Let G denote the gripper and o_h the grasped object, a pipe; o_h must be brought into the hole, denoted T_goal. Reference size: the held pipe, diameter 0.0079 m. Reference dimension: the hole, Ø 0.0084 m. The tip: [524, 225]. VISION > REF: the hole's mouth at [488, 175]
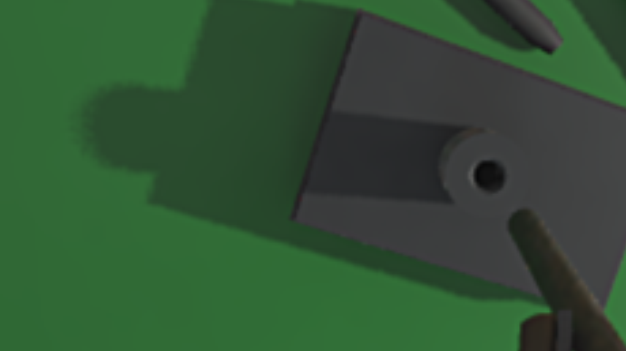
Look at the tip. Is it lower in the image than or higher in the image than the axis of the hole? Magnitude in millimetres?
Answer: lower, 7 mm

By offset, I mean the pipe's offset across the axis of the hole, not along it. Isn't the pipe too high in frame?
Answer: No

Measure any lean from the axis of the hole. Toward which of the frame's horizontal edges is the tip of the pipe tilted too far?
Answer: Toward the top edge

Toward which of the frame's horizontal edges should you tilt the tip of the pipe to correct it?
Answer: Toward the bottom edge

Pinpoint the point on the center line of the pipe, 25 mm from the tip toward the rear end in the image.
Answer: [544, 257]

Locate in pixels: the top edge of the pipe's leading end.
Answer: [524, 208]

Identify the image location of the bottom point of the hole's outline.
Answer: [488, 191]

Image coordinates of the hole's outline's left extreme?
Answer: [472, 176]

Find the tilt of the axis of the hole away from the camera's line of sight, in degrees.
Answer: 9°

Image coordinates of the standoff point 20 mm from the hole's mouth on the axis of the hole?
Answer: [497, 183]

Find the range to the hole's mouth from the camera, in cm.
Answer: 26.8 cm

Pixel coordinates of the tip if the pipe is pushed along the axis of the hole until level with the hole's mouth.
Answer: [499, 200]

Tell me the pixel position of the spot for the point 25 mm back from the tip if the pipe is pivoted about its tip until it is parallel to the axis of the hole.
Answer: [543, 243]

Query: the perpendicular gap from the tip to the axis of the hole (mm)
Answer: 7 mm

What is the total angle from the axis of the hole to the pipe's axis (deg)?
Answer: 7°
